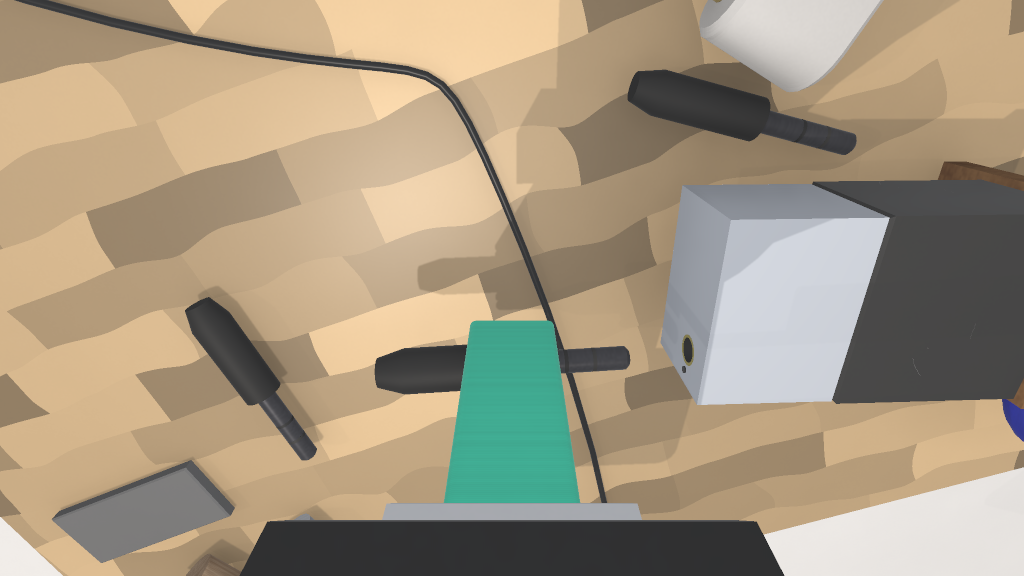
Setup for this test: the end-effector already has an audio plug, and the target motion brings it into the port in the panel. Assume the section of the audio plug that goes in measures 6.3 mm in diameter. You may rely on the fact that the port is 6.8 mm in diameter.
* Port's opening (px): (687,350)
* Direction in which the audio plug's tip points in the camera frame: [1.00, -0.06, 0.04]
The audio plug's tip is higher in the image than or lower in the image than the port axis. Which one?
Lower
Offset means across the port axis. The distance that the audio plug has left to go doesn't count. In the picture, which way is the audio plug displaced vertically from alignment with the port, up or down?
Down
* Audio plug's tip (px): (628,357)
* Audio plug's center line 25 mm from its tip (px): (535,363)
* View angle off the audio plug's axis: 76°
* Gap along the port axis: 16.4 mm
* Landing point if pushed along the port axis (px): (688,356)
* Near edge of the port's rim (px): (692,349)
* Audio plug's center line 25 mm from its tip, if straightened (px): (535,359)
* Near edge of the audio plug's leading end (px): (630,357)
